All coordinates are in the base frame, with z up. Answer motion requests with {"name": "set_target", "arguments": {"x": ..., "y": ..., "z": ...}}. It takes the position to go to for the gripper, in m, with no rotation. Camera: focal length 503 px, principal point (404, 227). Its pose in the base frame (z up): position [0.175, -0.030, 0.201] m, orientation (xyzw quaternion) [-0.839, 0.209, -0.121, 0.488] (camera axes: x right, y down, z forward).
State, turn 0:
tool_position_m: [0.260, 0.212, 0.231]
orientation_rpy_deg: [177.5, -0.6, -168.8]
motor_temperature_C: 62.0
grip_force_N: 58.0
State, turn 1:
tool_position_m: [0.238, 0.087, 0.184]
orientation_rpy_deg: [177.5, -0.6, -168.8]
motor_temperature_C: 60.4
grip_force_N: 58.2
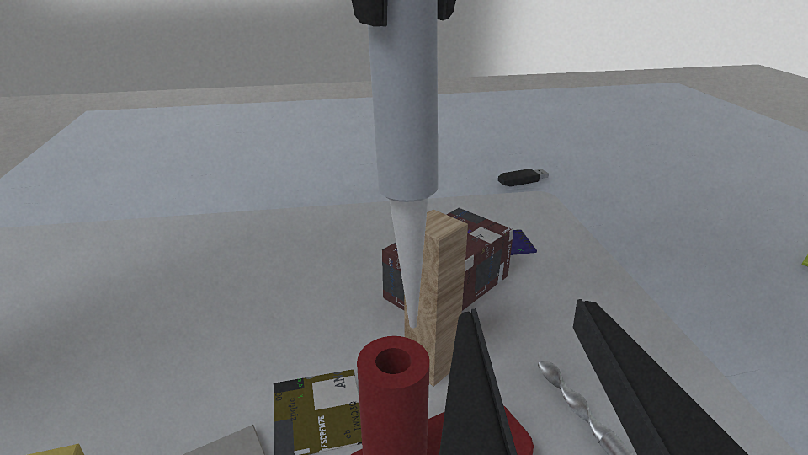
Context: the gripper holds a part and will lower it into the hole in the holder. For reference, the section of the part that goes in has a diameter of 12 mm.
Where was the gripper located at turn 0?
[0.260, 0.212, 0.231]
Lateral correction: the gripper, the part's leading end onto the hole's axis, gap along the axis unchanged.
{"name": "set_target", "arguments": {"x": 0.230, "y": 0.087, "z": 0.184}}
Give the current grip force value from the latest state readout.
58.2 N
